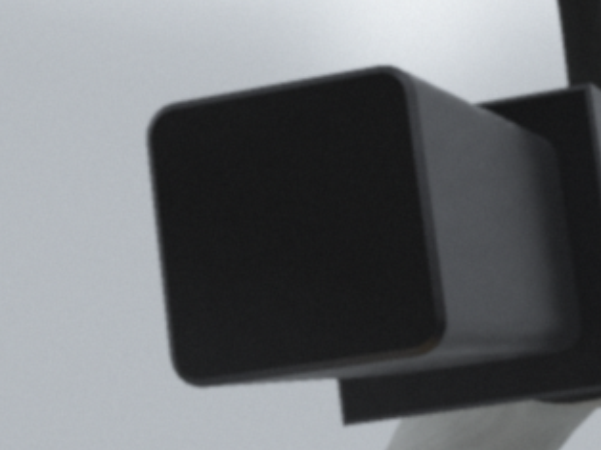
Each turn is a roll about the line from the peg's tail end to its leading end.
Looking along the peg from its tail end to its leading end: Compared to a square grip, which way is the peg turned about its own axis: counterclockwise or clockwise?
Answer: clockwise
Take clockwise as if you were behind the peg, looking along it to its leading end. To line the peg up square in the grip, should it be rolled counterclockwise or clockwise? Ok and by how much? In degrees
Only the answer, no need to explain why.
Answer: 5° counterclockwise
